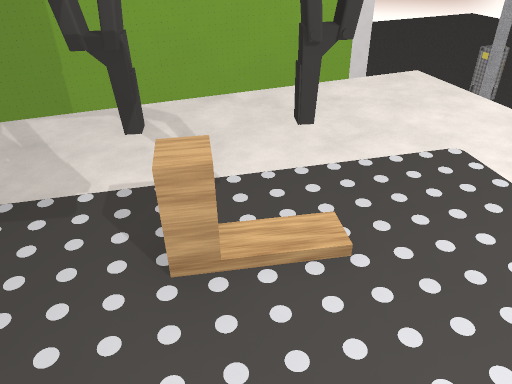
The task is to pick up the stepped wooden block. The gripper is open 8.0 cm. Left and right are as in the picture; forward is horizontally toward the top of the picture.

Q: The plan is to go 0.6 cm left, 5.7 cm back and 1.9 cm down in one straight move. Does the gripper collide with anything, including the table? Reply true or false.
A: false
